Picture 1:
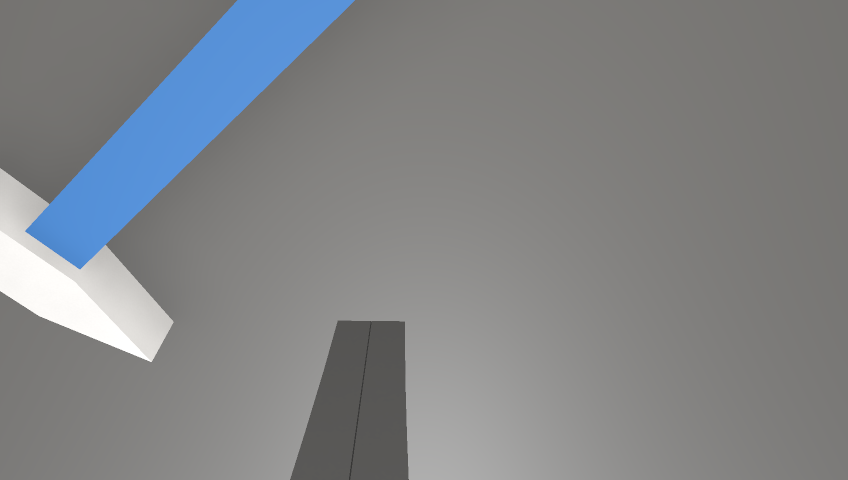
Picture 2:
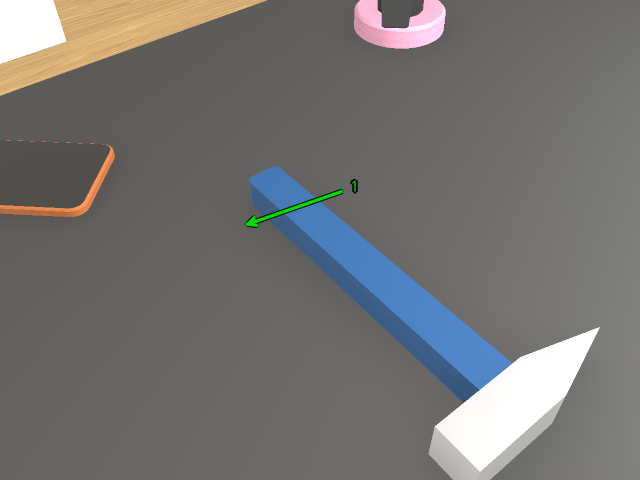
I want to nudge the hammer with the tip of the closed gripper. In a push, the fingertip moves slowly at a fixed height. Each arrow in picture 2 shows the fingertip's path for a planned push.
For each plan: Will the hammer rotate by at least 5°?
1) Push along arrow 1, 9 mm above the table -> Yes
